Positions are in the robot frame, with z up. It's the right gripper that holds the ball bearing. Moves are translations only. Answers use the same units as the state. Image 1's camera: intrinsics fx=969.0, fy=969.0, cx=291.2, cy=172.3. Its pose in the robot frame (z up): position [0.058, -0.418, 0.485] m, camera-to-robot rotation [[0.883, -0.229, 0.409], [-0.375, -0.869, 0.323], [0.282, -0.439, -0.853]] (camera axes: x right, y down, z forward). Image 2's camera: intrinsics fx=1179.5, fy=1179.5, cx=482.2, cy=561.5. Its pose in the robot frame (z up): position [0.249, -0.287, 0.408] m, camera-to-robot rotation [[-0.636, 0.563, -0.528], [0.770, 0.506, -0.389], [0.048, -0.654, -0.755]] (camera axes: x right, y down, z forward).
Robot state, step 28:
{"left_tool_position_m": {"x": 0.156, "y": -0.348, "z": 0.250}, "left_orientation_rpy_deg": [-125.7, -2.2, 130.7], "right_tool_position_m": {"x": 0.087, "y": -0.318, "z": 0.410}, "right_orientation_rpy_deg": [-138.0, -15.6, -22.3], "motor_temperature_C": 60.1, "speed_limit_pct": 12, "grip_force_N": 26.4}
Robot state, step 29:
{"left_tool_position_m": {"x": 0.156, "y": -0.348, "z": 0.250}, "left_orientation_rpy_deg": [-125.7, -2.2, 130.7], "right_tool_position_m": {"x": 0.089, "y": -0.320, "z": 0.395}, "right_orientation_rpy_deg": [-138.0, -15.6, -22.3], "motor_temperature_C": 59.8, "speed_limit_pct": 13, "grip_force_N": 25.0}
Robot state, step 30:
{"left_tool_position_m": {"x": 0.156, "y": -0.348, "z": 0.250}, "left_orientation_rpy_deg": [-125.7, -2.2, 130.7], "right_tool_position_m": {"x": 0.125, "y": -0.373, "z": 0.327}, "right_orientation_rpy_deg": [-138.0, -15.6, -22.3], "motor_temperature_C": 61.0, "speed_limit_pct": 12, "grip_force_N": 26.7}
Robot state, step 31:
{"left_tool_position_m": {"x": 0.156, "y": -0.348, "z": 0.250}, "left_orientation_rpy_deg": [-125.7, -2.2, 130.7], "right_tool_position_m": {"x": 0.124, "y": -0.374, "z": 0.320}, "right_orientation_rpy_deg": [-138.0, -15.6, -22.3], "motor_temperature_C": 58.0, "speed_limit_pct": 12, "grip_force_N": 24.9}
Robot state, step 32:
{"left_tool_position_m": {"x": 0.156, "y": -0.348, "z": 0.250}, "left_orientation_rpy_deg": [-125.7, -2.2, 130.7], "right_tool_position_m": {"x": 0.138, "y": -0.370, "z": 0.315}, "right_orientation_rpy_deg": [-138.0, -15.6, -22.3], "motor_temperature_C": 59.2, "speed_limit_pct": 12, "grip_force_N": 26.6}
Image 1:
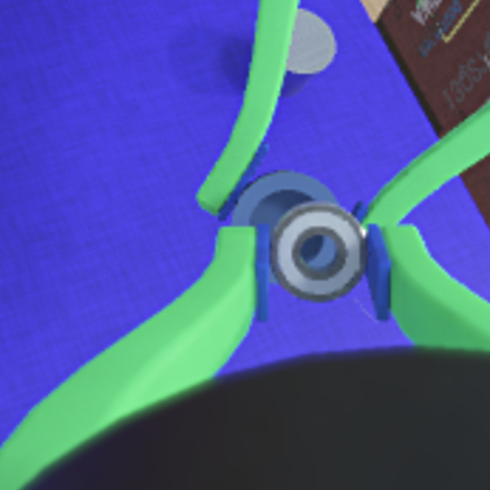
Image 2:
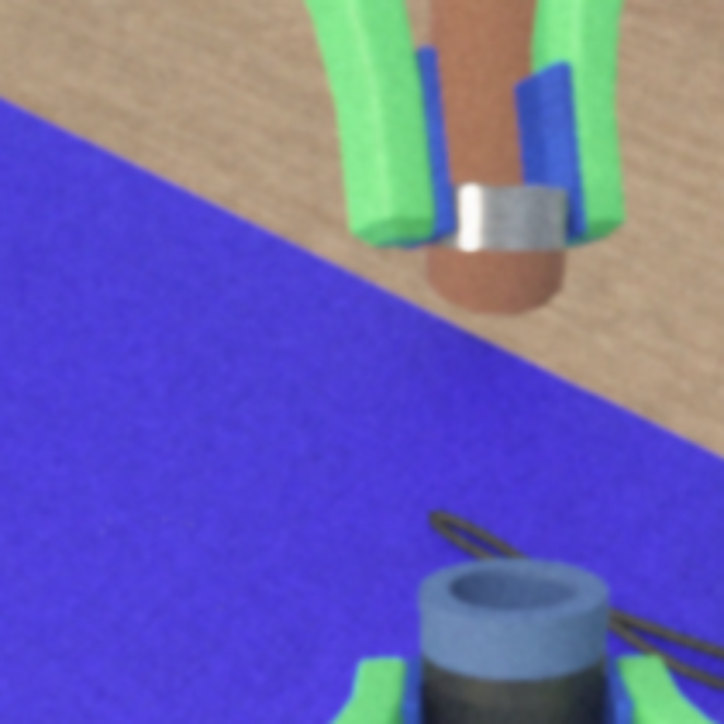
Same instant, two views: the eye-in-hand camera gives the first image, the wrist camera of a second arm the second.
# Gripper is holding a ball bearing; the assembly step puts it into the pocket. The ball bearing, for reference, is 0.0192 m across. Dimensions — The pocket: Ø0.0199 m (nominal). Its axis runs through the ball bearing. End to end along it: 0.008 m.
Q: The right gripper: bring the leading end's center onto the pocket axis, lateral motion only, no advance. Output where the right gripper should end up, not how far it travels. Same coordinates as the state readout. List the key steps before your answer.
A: Now at {"x": 0.138, "y": -0.370, "z": 0.315}
Move by {"x": -0.003, "y": 0.001, "z": -0.001}
x: 0.138 - 0.003 = 0.135
y: -0.370 + 0.001 = -0.369
z: 0.315 - 0.001 = 0.314
=> {"x": 0.135, "y": -0.369, "z": 0.314}
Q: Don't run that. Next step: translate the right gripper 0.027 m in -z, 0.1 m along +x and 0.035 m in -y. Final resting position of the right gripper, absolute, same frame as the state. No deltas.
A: {"x": 0.238, "y": -0.405, "z": 0.288}
